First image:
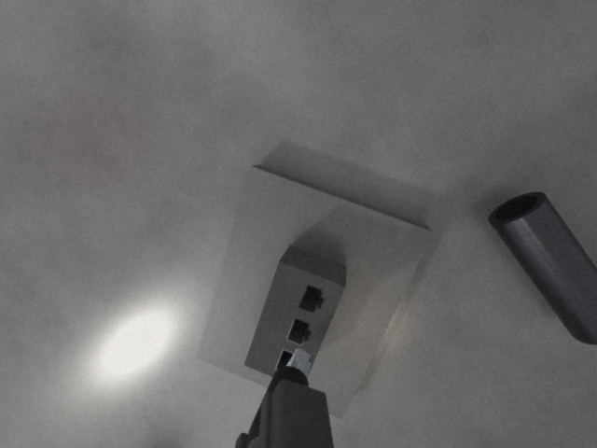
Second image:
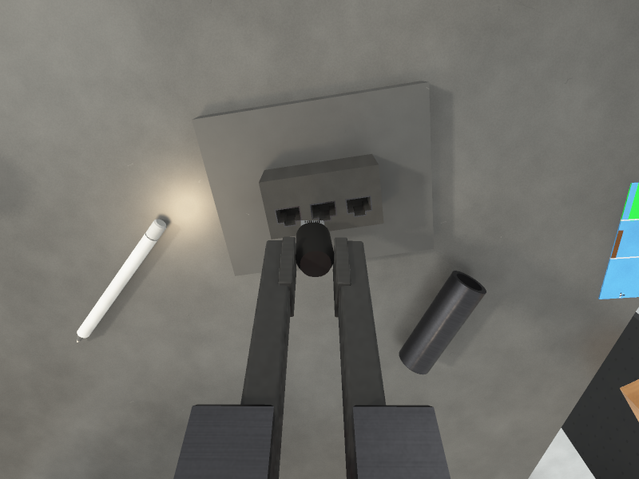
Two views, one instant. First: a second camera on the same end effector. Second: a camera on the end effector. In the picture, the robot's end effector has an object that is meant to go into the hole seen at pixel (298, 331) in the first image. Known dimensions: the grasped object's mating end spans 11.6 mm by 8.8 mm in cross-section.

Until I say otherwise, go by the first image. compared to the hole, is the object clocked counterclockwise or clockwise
clockwise

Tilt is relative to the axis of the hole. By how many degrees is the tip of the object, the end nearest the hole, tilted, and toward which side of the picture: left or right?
3.4° to the right

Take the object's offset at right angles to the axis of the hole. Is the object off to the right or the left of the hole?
It's off to the right.

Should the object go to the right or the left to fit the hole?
It should go to the left.

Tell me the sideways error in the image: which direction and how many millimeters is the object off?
Right, 3 mm

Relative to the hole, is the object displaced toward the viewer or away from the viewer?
Away from the viewer

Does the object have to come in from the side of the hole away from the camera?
Yes
